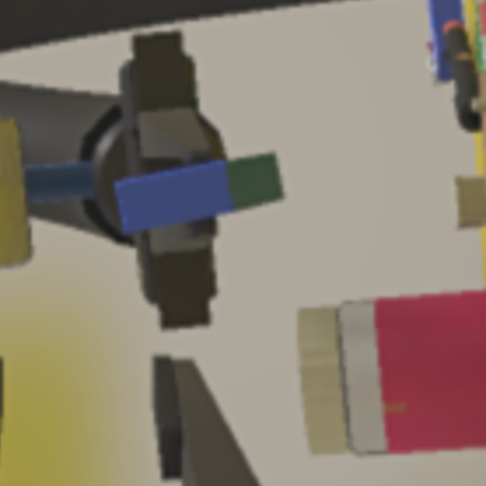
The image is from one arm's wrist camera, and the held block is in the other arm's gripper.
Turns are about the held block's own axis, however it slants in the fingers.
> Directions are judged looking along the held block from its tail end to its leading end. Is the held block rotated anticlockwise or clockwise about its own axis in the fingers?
clockwise
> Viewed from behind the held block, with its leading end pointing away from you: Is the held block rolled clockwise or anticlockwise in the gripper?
clockwise
